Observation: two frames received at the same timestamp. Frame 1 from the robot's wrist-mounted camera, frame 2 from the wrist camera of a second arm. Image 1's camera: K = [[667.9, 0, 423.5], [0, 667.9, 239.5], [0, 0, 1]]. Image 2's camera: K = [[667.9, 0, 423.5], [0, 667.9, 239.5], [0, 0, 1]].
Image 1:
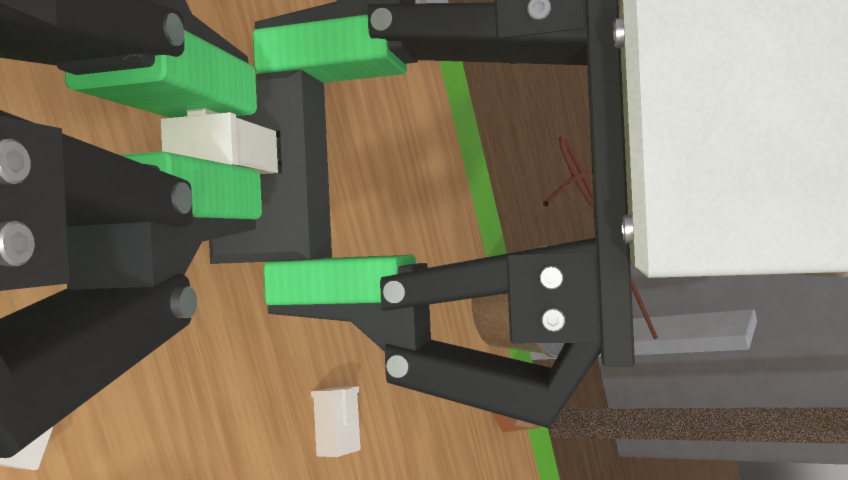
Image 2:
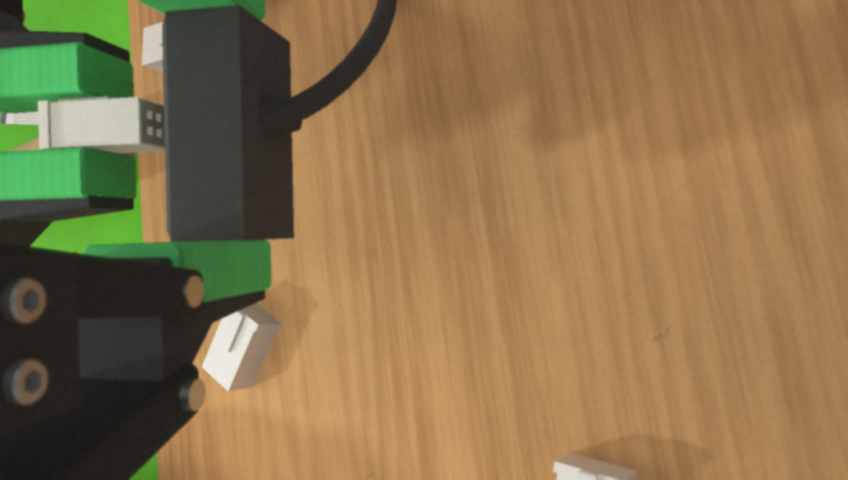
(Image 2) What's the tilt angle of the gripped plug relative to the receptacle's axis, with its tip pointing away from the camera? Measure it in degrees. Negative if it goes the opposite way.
0
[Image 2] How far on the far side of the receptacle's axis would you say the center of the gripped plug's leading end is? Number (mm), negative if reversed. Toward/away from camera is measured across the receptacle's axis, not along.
-2.0
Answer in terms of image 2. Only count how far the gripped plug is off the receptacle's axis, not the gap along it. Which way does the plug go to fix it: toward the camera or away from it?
Away from the camera, 2.0 mm.
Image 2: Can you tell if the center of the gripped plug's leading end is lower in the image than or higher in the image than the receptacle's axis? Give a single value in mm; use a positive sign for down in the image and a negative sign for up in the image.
0.5
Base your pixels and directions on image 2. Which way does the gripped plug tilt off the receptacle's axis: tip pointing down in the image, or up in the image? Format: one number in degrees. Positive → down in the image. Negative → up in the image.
0
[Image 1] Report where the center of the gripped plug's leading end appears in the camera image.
(250, 154)
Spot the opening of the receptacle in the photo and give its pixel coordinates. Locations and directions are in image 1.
(253, 153)
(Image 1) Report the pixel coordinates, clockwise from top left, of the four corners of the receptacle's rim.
(225, 134), (280, 130), (282, 173), (227, 177)
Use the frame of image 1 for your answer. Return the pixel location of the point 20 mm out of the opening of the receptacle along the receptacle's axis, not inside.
(204, 141)
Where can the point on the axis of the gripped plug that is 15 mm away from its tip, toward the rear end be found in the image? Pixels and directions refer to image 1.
(213, 145)
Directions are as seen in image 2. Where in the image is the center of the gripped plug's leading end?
(158, 125)
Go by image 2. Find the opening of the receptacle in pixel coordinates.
(189, 120)
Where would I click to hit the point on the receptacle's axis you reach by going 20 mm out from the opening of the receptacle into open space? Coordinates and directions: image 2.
(97, 125)
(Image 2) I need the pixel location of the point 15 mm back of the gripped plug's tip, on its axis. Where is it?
(89, 128)
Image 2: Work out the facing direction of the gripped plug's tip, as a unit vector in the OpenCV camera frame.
[0.98, -0.02, -0.18]
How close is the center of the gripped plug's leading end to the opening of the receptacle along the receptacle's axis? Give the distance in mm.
5.4 mm
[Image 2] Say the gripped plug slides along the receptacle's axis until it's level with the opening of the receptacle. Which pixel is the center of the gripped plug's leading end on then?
(184, 123)
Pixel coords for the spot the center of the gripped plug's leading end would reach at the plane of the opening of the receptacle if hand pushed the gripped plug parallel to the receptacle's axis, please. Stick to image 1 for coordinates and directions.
(262, 157)
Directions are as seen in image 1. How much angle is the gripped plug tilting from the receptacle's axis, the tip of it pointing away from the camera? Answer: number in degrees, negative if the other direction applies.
0
